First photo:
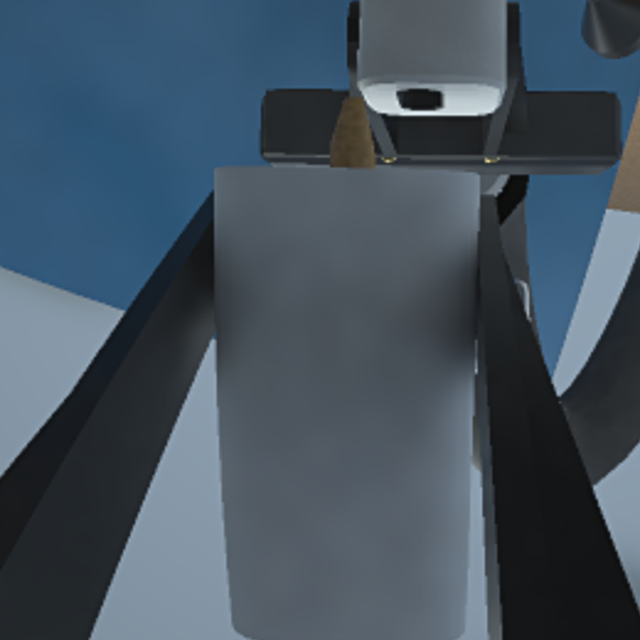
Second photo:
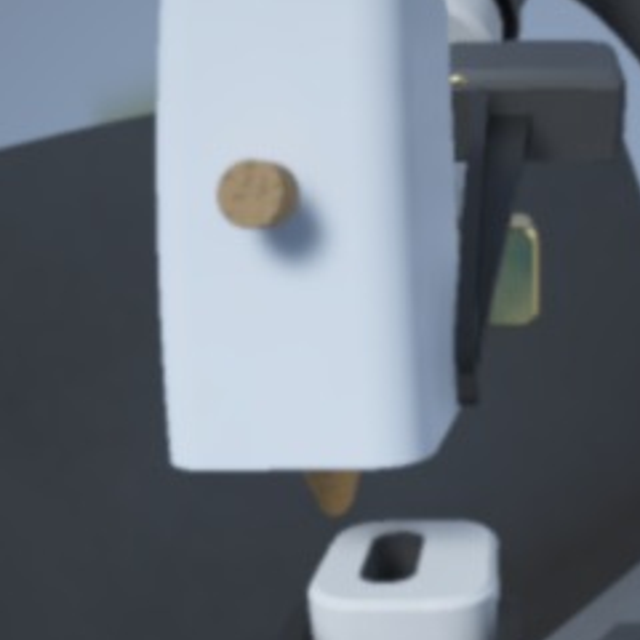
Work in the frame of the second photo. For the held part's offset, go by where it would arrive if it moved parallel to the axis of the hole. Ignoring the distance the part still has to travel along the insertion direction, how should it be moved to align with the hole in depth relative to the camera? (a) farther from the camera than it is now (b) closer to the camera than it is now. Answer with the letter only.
b
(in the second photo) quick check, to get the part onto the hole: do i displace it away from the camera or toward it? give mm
toward the camera, 16.9 mm
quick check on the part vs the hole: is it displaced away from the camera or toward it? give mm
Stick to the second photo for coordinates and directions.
away from the camera, 16.9 mm
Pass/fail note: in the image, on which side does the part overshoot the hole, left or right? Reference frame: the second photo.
Left
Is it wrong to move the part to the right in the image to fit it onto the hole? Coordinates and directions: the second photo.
No
